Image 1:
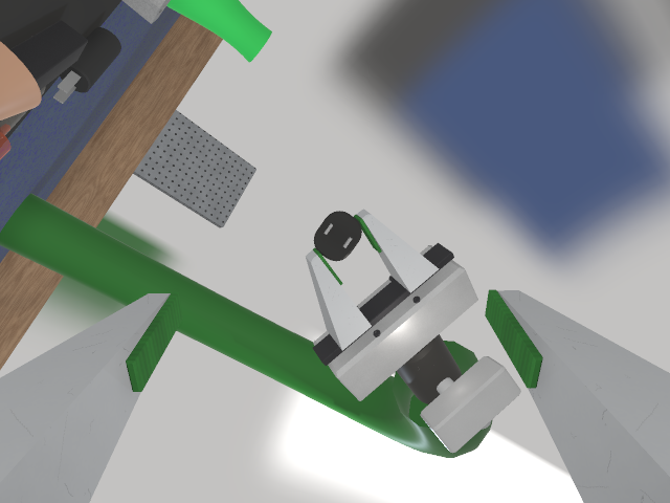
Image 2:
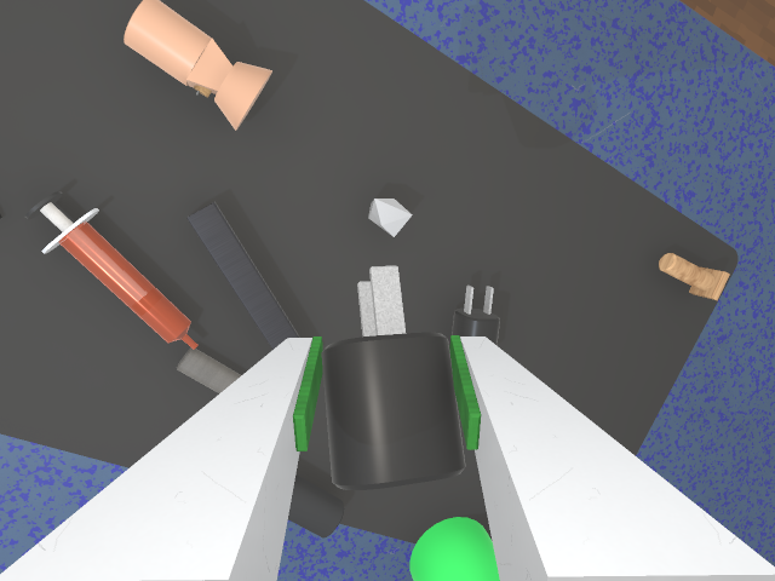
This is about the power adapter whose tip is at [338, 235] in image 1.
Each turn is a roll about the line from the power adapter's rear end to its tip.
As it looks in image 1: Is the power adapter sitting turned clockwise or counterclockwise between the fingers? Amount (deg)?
Counterclockwise, 15°
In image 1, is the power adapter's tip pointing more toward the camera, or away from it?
Toward
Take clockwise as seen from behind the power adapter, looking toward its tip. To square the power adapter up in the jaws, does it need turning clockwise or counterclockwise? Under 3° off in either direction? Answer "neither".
Counterclockwise
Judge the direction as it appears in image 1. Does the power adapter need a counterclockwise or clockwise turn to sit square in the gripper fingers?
Clockwise
